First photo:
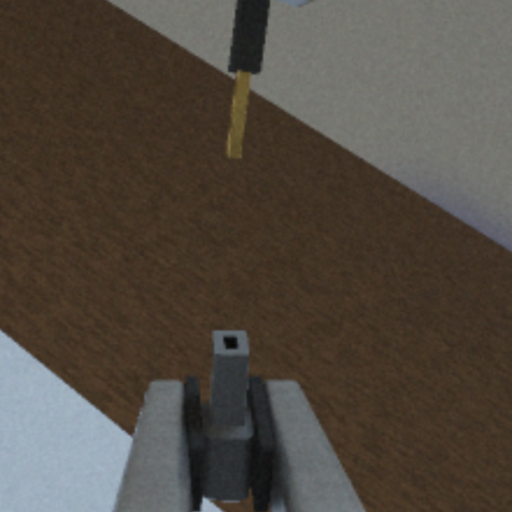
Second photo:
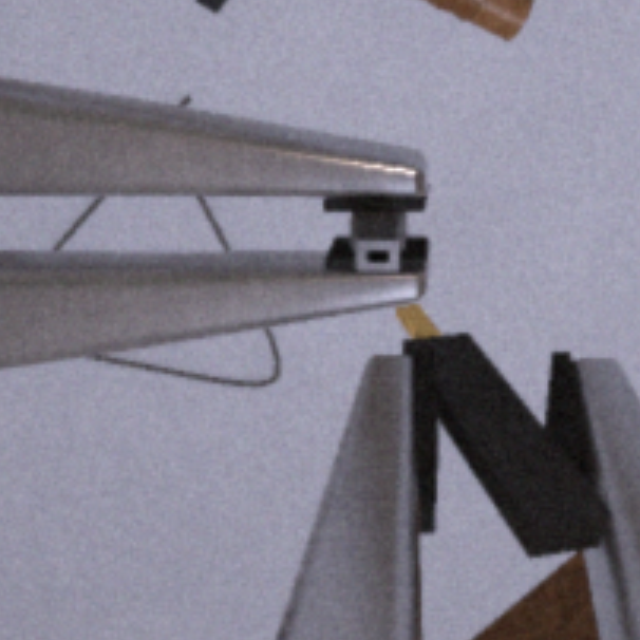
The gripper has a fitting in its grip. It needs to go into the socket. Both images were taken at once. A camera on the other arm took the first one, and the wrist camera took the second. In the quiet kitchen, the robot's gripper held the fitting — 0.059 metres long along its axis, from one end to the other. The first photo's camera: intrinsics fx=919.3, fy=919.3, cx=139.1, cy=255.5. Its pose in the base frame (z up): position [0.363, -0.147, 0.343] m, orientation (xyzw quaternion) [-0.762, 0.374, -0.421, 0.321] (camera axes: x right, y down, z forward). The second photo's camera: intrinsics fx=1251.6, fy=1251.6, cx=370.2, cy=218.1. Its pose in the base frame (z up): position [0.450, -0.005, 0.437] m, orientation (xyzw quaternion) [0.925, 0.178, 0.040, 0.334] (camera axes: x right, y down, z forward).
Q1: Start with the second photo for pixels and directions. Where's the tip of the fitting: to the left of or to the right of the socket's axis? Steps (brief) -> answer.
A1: Tip at [407, 310], socket at [378, 256]
Gap along the axis ≈ 30.1 mm
Pushed straight in, it lands at [404, 252]
Its miss has a component of 26.9 px to the right
Scale that way ≈ 5.73 px/mm
Offset = 26.9 / 5.73 = 4.7 mm
Final answer: right

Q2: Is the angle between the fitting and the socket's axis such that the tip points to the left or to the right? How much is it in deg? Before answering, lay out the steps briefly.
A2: Tip at [407, 310]
50 mm back along its center line: [540, 493]
If it were straight, that would be at [415, 461]
The difference has a component of 126.3 px to the right
At about 8.75 px/mm, that's 126.3 / 8.75 = 14.4 mm
Its rear end leans asin(14.4 / 50) = 17° that way, so its tip points to the left
Final answer: left, 17°

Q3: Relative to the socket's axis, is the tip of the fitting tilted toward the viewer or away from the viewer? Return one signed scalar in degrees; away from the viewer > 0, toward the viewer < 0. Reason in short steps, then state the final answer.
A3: Tip at [407, 310]
50 mm back along its center line: [540, 493]
If it were straight, that would be at [415, 461]
The difference has a component of 42.9 px away from the viewer
At about 7.92 px/mm, that's 42.9 / 7.92 = 5.4 mm
Its rear end leans asin(5.4 / 50) = 6° that way, so its tip points toward the viewer
Final answer: -6
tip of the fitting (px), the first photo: [232, 157]
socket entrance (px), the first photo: [230, 342]
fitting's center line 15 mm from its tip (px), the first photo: [245, 57]
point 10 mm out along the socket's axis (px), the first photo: [233, 287]
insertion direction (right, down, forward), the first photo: [0.00, 0.90, 0.44]
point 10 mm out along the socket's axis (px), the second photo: [377, 274]
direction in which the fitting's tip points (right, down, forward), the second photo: [-0.28, -0.36, 0.89]
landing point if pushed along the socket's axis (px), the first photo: [224, 327]

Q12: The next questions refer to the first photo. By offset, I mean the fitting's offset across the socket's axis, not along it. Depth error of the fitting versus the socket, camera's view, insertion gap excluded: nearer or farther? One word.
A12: farther

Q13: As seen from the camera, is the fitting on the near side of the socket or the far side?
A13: far
